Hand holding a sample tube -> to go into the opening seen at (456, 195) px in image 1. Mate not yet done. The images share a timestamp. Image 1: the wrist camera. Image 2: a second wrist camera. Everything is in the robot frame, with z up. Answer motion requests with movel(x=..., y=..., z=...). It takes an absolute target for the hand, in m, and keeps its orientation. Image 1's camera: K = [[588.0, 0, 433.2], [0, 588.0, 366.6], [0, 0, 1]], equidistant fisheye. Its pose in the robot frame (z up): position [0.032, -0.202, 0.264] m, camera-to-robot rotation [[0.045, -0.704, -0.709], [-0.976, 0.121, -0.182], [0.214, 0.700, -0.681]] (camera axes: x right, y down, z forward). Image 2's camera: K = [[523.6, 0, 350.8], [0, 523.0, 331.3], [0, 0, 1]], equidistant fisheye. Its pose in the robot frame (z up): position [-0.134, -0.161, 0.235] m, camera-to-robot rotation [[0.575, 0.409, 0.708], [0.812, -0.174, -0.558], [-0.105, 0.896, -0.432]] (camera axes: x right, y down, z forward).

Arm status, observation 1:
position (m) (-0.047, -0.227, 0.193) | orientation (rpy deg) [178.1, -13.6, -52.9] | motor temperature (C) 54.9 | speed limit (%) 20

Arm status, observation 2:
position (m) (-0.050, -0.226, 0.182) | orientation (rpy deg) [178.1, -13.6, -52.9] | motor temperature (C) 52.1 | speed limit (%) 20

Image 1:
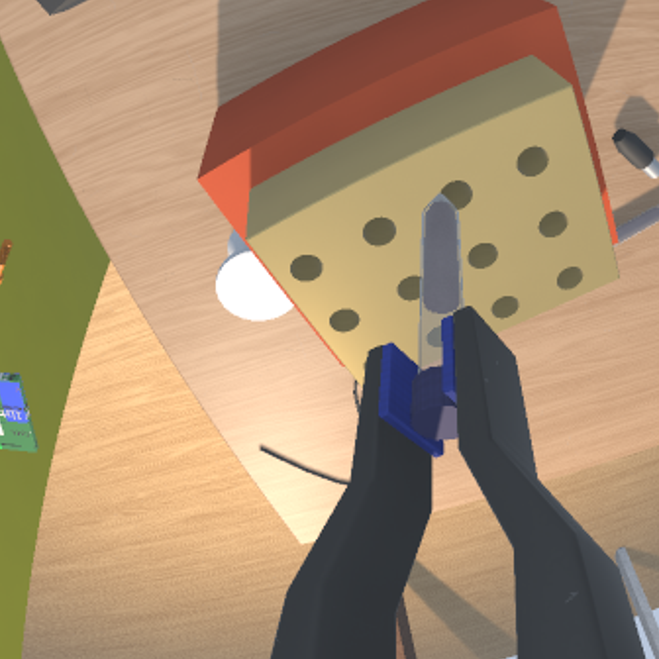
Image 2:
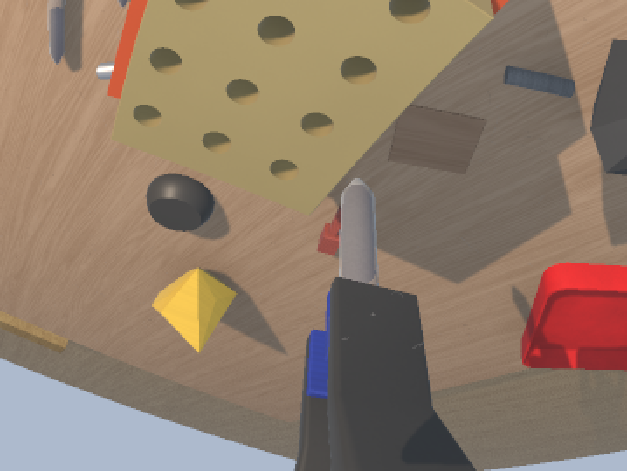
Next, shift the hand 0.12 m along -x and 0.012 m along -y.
movel(x=-0.170, y=-0.238, z=0.182)
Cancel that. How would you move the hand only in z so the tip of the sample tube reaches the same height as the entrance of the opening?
movel(x=-0.050, y=-0.226, z=0.162)
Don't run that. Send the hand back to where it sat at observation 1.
movel(x=-0.047, y=-0.227, z=0.193)
